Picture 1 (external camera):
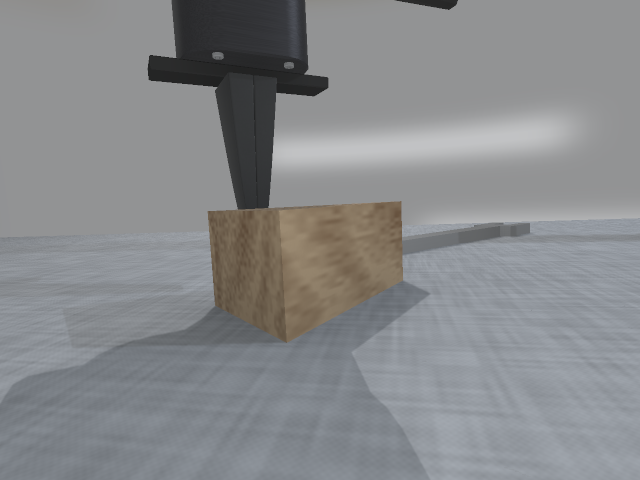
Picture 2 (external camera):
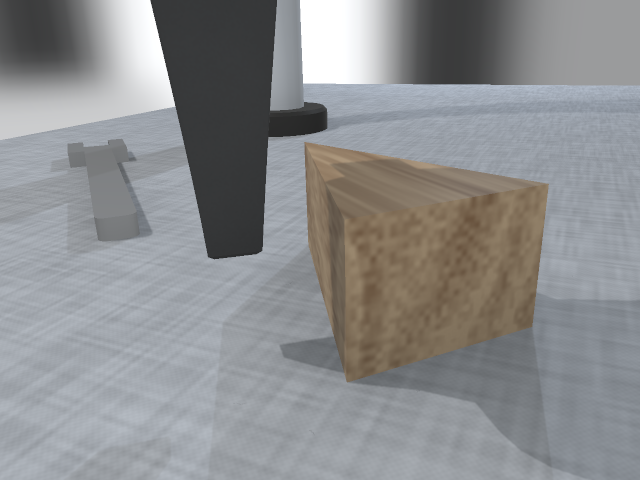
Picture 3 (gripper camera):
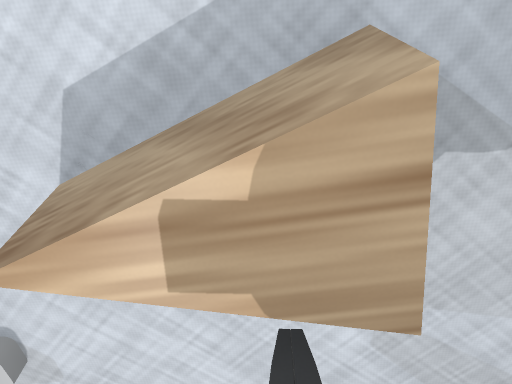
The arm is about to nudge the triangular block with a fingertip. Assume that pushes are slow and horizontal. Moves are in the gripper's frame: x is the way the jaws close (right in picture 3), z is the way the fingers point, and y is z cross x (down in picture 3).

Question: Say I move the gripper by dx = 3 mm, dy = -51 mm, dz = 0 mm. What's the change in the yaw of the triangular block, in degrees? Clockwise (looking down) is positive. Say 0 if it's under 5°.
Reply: -34

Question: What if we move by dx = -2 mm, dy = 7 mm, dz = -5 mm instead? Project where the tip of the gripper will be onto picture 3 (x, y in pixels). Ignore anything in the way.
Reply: [282, 373]
